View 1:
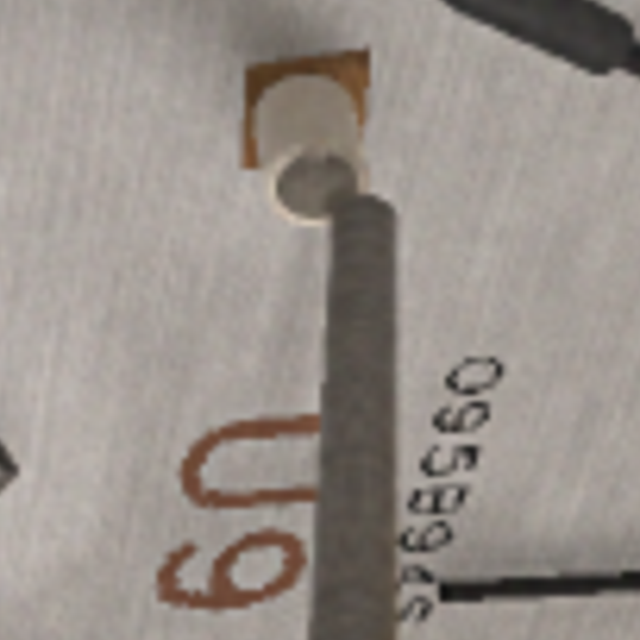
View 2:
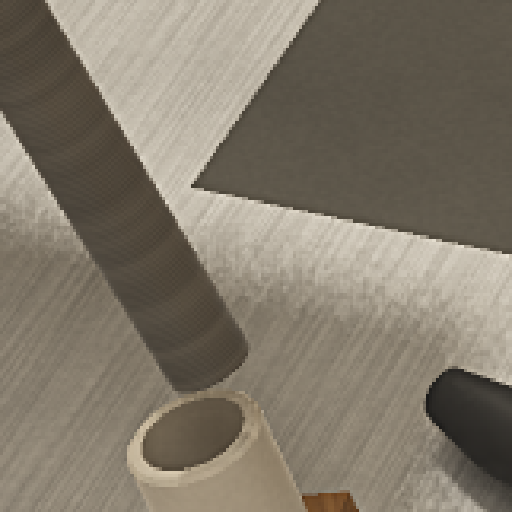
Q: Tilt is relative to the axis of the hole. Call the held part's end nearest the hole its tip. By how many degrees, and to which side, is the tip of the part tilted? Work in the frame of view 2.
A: 5° to the right
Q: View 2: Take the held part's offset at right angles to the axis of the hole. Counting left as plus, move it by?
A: 4 mm
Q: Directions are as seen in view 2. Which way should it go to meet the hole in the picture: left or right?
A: Left
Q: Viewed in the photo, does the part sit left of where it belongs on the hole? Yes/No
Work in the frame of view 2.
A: No
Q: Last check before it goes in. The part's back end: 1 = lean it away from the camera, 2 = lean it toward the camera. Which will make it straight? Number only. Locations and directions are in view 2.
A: 2
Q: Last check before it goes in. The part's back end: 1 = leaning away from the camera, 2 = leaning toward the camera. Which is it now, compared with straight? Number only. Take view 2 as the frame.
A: 1
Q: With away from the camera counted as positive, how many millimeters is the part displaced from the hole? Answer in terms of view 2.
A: -2 mm
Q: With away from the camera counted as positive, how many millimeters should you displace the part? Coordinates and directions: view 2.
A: 2 mm
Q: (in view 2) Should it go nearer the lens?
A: No
